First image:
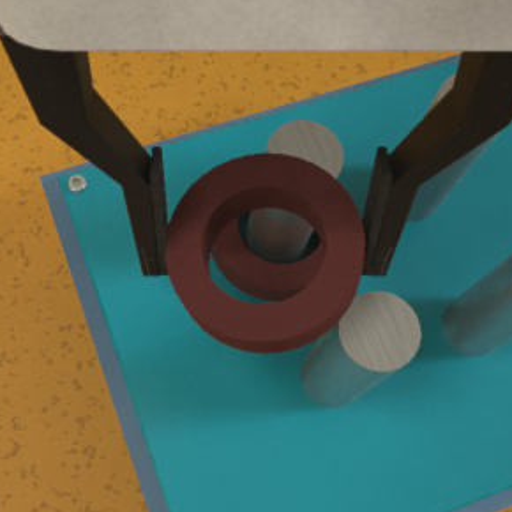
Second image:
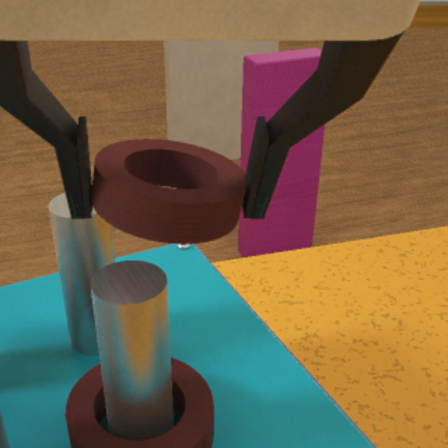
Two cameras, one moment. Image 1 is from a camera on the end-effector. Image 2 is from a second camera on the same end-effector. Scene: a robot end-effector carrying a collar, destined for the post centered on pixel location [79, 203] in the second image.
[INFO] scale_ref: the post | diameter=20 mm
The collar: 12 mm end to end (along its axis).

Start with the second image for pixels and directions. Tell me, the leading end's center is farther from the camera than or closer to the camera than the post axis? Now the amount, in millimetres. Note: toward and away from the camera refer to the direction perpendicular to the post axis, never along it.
16.6 mm closer

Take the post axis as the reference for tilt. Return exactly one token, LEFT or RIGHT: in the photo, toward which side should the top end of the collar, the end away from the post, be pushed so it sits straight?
LEFT

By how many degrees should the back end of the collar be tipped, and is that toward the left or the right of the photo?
11°, toward the left.
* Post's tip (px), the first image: (379, 330)
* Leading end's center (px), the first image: (266, 262)
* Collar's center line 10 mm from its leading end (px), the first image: (264, 247)
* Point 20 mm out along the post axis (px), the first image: (404, 307)
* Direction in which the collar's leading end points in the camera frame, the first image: [0.12, 0.27, 0.96]
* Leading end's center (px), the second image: (164, 205)
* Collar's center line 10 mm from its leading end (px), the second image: (169, 175)
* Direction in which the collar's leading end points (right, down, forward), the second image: [-0.12, 0.85, 0.51]
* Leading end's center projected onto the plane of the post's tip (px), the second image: (165, 220)
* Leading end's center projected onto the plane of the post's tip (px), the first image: (264, 269)

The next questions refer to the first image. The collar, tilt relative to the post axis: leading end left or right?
Right
